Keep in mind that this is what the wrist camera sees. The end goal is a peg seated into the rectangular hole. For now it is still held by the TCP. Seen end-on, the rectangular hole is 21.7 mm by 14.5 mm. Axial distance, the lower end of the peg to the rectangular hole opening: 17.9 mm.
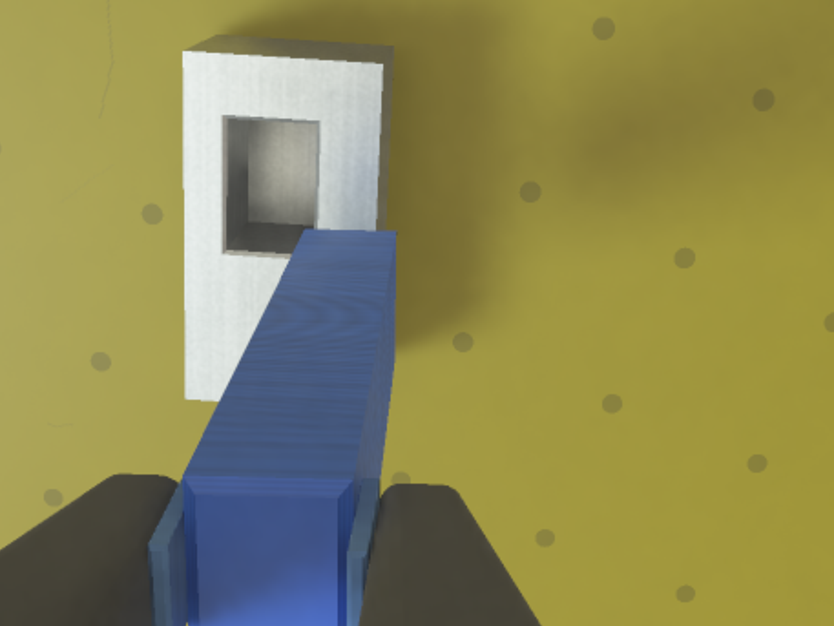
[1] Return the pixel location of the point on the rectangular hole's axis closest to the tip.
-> (253, 212)
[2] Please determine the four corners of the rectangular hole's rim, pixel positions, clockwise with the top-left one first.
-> (226, 119), (316, 124), (312, 256), (225, 250)
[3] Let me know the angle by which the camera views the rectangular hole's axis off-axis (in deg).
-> 14 deg
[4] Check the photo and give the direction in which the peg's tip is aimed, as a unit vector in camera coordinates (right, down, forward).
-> [0.00, -0.33, 0.94]
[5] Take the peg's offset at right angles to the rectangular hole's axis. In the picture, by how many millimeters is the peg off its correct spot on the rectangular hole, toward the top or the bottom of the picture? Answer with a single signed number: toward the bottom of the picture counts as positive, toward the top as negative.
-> +12.9 mm
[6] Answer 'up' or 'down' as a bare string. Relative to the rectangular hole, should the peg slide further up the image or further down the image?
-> up
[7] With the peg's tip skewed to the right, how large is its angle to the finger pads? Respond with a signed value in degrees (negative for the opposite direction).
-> -1
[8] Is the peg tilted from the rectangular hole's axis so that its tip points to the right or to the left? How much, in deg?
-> left, 1 deg
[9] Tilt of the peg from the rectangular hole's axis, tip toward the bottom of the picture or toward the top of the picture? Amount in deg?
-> down, 2 deg
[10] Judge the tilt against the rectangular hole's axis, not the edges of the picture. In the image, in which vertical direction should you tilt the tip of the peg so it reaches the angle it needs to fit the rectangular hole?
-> Up
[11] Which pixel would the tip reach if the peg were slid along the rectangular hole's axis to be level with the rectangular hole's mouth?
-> (360, 266)
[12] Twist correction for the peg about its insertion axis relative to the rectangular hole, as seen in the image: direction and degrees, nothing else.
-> clockwise 2°
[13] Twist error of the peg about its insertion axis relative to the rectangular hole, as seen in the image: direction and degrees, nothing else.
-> counterclockwise 2°
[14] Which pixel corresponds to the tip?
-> (351, 295)
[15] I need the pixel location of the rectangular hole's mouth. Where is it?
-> (270, 189)
